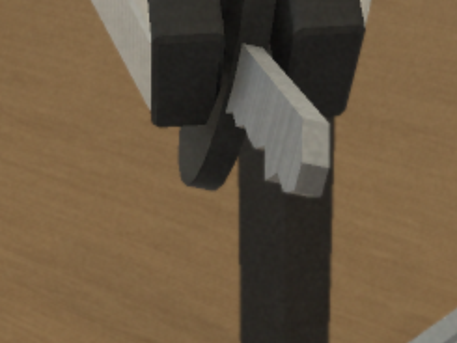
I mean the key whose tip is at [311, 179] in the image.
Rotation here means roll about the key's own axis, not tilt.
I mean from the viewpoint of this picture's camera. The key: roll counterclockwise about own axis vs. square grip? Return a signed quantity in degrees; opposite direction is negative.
-15.5
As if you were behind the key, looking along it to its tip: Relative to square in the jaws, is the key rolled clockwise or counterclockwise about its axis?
Counterclockwise
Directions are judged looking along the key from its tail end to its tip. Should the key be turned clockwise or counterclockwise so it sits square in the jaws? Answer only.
Clockwise
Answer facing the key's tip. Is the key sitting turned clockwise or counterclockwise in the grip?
Clockwise
